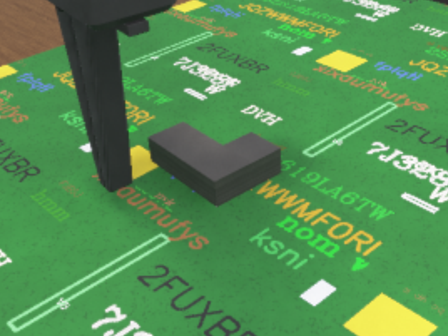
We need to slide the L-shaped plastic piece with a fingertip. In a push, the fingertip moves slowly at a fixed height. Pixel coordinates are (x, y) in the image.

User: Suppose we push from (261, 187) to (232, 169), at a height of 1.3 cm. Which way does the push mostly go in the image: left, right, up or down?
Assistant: left

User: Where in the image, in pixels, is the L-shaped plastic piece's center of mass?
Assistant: (212, 161)

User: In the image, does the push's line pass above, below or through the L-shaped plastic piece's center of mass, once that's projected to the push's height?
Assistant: Through it

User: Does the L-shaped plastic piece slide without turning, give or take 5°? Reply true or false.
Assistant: true
